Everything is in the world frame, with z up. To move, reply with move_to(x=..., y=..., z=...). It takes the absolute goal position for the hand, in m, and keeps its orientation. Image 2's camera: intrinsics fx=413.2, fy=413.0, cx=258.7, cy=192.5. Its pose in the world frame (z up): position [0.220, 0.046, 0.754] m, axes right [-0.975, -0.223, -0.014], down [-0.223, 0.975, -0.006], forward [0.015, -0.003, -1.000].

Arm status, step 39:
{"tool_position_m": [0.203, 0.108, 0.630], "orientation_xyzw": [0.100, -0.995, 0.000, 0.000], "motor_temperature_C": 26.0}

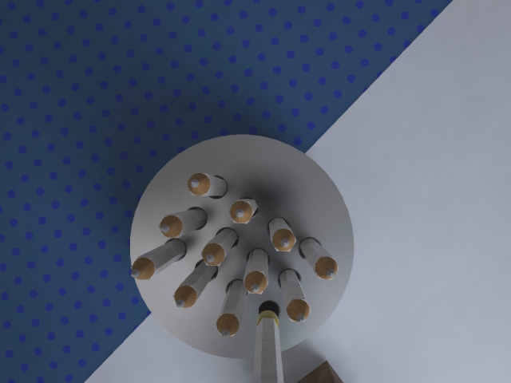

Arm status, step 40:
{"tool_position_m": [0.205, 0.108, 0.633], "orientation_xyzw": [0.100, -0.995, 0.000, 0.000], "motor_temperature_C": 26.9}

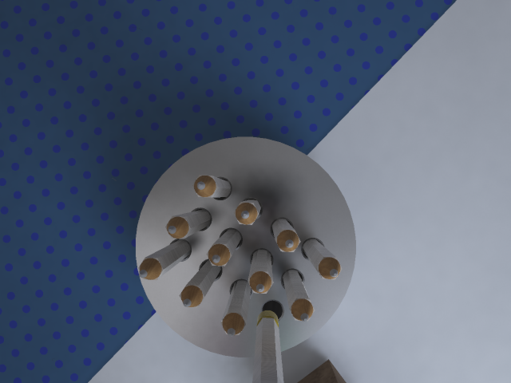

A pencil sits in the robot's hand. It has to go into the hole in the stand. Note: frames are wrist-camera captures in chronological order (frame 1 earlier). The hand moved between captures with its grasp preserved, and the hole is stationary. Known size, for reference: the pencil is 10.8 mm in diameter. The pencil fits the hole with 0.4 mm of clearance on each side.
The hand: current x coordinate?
0.205 m
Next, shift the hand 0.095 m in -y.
move_to(x=0.205, y=0.013, z=0.633)
